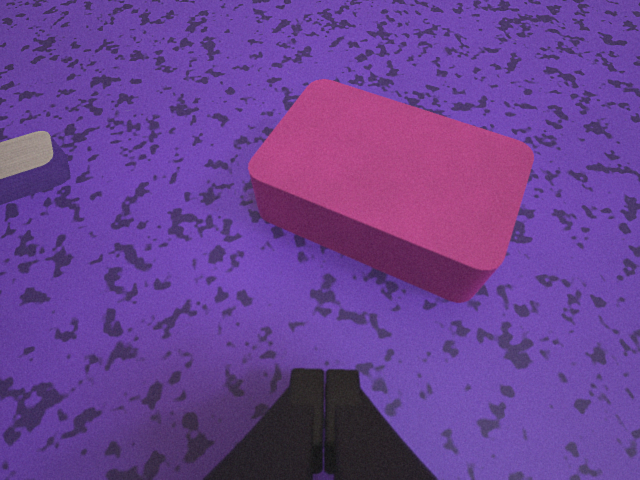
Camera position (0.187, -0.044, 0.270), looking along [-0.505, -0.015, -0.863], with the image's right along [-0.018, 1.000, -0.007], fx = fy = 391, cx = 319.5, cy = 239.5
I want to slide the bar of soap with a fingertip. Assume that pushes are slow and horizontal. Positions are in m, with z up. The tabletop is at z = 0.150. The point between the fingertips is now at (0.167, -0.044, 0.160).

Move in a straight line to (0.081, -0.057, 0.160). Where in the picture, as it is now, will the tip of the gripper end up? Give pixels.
(292, 146)

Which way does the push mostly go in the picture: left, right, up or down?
up

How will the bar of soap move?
It slides, and turns clockwise by about 35° (seen from above).

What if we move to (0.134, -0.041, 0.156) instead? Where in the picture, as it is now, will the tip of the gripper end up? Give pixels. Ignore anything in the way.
(334, 277)

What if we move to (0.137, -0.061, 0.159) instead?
(270, 282)
